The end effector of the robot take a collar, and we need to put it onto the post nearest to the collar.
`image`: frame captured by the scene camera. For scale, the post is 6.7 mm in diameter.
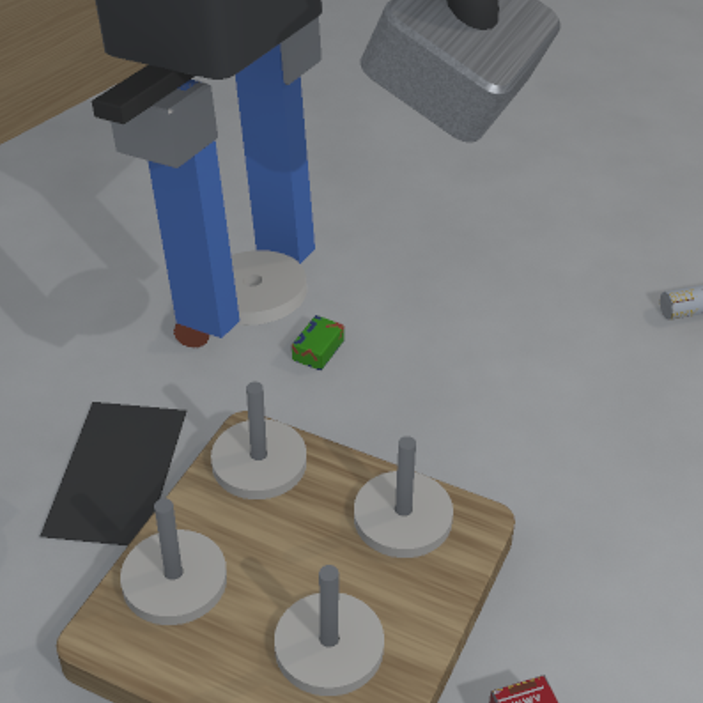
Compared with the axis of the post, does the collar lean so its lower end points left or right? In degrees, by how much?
right, 3°
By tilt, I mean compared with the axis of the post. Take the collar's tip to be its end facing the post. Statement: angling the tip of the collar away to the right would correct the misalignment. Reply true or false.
false
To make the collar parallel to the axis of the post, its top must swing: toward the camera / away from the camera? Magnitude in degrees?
toward, 5°
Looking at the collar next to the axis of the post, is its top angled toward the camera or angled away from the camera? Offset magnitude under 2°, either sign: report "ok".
away
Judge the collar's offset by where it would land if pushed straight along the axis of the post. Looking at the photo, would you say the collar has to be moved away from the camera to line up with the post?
No
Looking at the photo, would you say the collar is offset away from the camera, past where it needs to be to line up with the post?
Yes
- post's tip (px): (254, 387)
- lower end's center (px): (254, 293)
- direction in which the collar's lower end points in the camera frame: [0.05, 0.81, 0.59]
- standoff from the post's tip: 0.0462 m
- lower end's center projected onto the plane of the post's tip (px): (259, 381)
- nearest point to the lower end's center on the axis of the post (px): (249, 299)
